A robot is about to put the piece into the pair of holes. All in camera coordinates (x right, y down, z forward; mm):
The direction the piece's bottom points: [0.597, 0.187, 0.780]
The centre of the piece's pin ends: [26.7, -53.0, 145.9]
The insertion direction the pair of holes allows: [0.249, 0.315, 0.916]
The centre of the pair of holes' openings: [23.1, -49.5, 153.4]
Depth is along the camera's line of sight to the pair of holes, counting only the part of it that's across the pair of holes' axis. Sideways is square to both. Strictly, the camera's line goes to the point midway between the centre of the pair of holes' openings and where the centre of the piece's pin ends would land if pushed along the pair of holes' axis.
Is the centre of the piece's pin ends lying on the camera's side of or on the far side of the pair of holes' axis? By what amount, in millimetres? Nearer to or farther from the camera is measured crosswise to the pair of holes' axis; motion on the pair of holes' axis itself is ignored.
0.4 mm to the far side

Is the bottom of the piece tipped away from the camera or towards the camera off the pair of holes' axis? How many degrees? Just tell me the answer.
3° away

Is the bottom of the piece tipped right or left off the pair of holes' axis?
right

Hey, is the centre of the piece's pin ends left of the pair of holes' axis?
no
